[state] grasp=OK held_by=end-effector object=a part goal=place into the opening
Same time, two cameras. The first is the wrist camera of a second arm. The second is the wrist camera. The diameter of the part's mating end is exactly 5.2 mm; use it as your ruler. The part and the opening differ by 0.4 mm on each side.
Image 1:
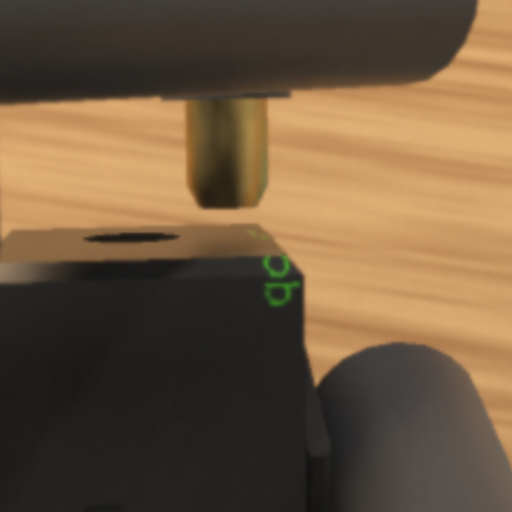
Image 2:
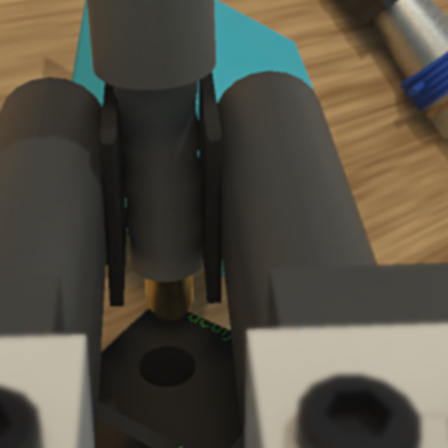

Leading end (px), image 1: (228, 207)
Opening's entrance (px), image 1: (131, 237)
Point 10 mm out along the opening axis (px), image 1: (126, 68)
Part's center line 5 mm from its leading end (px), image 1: (226, 126)
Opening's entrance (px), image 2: (167, 366)
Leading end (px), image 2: (170, 309)
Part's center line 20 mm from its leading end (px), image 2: (159, 146)
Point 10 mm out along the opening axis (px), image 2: (163, 286)
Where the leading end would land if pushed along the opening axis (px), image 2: (170, 319)
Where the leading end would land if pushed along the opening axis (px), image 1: (228, 228)
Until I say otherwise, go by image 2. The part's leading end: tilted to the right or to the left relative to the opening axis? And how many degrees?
Right, 1°
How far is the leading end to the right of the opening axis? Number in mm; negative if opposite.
0.6
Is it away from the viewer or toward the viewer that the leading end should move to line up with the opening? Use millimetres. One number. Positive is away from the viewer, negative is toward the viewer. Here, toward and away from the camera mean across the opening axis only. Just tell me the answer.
-7.2
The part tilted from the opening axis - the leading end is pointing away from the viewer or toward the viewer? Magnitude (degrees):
Toward, 1°
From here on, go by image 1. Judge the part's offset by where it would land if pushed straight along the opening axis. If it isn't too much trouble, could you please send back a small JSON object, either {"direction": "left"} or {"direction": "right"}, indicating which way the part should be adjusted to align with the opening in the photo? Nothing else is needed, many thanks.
{"direction": "left"}
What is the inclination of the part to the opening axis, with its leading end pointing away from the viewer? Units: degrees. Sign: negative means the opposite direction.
-1
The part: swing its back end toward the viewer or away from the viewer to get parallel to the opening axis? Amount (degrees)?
Toward, 1°
